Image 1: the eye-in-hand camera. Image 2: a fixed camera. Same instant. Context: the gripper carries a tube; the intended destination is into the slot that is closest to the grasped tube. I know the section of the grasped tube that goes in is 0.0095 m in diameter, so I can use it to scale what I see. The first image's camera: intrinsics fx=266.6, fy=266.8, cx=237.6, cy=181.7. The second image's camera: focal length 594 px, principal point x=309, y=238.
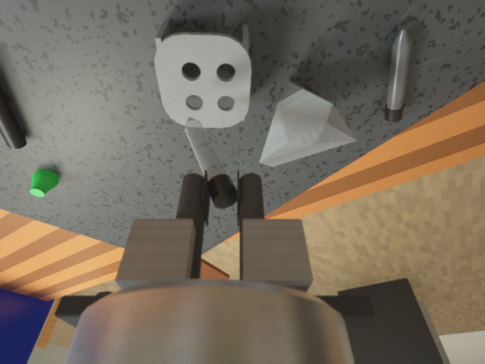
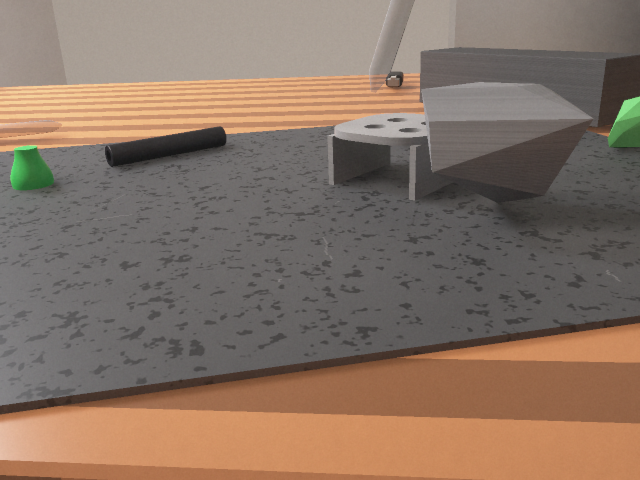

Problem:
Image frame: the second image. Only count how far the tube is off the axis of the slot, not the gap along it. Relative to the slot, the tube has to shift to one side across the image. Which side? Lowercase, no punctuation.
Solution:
right

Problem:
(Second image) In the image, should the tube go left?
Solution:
No

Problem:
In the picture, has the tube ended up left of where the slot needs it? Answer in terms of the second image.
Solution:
Yes

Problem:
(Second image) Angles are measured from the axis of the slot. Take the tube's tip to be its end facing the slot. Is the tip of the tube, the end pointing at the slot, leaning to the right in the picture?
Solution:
No

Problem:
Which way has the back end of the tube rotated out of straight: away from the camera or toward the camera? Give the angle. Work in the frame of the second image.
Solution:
Toward the camera, 12°

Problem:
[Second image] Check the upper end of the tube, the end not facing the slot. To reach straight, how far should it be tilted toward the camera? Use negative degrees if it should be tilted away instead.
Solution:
-12°

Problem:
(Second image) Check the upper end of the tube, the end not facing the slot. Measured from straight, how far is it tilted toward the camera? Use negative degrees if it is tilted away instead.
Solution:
12°
